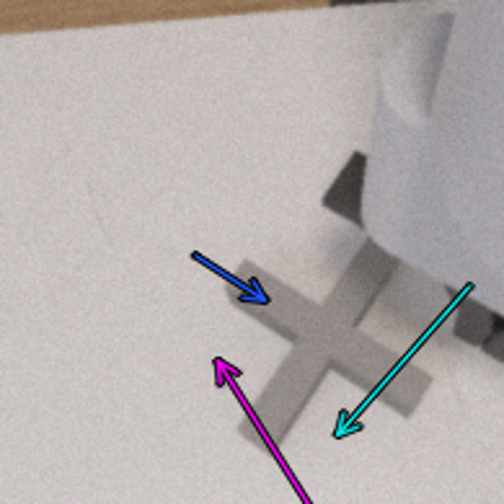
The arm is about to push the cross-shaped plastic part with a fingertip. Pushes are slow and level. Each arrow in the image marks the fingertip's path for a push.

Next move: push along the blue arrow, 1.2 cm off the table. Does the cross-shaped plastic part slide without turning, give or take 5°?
Yes.
